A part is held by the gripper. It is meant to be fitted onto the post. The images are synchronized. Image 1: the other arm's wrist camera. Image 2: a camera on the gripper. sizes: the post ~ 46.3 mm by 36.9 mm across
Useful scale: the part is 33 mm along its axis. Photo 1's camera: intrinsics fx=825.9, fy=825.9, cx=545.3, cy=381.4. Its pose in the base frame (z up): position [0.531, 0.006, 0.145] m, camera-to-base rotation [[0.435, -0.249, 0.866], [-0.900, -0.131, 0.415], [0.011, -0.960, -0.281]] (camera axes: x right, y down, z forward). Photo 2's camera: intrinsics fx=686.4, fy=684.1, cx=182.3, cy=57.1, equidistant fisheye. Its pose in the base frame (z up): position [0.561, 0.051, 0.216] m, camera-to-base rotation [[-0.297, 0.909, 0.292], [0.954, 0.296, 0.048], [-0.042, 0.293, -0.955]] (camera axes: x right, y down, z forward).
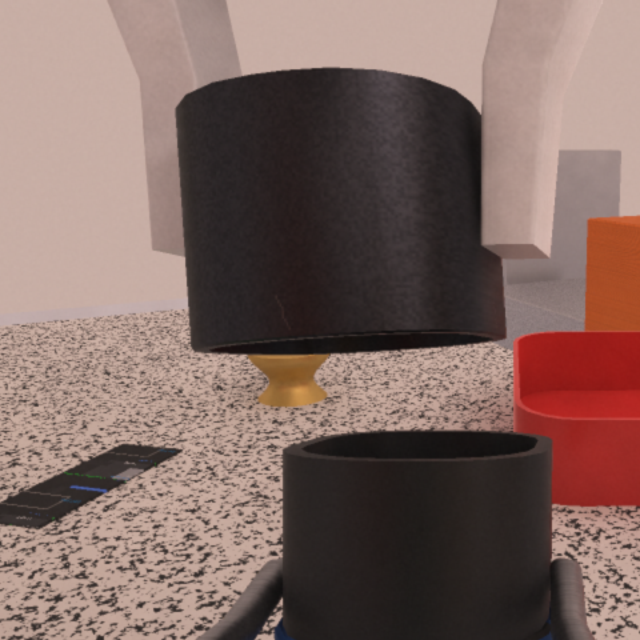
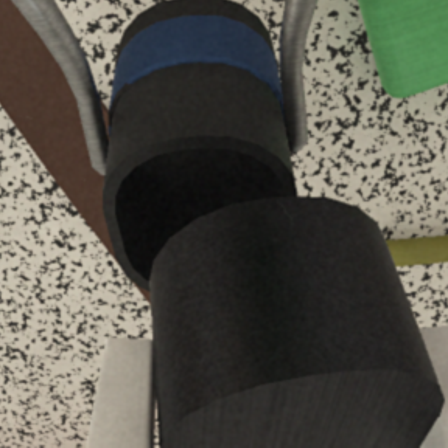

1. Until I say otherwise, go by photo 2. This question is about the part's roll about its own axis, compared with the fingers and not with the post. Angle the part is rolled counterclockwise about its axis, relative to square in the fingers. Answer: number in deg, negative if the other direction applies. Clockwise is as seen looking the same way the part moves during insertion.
0

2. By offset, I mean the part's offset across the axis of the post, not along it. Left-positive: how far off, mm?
-11.0 mm

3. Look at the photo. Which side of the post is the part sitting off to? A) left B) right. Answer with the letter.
B

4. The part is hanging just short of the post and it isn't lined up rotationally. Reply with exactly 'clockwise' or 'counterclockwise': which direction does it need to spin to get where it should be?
counterclockwise

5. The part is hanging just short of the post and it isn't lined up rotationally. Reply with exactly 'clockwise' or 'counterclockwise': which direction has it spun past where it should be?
clockwise

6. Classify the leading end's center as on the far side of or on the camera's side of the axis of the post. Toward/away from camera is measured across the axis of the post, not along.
far side

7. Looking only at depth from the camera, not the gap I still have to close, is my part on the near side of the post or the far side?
It's on the far side.

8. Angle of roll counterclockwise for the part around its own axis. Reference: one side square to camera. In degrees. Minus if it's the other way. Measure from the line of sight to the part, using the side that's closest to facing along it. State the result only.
-12

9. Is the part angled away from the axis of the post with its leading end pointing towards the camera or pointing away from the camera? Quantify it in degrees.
1° towards

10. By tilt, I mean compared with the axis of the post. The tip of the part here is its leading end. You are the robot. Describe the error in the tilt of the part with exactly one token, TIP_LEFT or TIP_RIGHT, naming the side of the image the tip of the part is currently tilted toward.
TIP_LEFT
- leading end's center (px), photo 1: x=362, y=345
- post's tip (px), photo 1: x=427, y=442
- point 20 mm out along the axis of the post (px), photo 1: x=427, y=308
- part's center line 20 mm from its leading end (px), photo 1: x=353, y=215
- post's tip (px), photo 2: x=203, y=228
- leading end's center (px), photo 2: x=267, y=296
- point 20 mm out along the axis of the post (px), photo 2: x=205, y=310
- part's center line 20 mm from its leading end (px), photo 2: x=285, y=388
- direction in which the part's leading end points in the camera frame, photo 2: [-0.07, -0.53, 0.84]
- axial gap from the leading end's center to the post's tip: 14.5 mm
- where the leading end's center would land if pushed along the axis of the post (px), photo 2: x=260, y=239
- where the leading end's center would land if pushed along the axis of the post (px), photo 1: x=362, y=439

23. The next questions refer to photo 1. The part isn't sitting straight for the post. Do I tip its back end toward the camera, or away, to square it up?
Toward

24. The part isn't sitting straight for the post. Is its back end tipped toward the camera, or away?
Away
